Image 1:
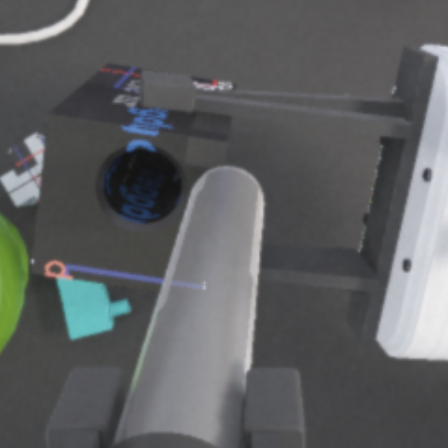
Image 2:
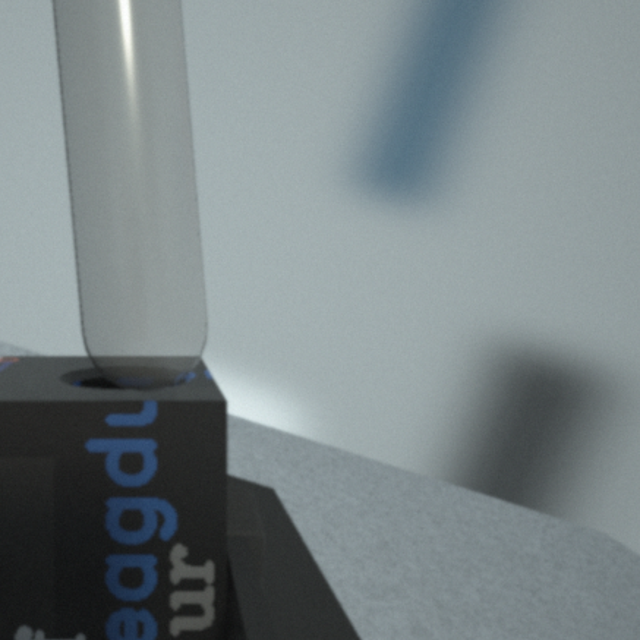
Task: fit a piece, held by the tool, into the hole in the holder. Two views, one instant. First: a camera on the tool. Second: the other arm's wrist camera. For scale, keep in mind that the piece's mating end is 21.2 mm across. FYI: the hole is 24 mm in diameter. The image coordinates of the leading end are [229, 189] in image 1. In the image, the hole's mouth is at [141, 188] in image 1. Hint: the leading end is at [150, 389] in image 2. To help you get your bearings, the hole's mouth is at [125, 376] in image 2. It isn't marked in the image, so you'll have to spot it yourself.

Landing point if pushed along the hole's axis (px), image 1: [229, 186]
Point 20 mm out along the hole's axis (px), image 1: [131, 211]
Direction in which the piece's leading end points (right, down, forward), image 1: [0.04, -0.32, 0.95]
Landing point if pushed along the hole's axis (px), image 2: [150, 404]
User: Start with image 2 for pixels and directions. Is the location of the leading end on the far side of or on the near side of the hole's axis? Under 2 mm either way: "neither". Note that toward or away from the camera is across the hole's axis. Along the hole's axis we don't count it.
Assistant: Near side
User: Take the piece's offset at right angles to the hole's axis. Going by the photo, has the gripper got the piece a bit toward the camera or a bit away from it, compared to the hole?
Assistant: A bit toward the camera, 26.3 mm.
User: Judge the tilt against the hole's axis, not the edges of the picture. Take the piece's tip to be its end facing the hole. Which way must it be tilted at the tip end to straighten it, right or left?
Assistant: left
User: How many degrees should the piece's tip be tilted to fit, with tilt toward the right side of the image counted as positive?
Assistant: -4.9°
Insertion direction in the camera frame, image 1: [-0.01, -0.24, 0.97]
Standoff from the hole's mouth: 2.6 mm
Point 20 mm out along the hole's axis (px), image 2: [125, 282]
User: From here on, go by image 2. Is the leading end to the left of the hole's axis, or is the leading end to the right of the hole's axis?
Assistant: Right
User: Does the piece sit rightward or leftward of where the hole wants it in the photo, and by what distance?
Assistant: Rightward, 4.6 mm
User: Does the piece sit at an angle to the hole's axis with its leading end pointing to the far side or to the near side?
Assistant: Near side
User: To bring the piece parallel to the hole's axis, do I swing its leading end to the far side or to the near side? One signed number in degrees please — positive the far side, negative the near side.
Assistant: 1.7
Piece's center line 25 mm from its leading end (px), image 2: [137, 240]
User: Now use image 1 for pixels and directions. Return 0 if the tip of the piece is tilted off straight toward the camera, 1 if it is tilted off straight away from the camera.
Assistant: 0
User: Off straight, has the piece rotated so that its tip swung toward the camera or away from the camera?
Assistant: Toward the camera
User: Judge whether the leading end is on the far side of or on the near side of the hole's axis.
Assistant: Near side
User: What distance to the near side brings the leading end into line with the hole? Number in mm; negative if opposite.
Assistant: -8.3
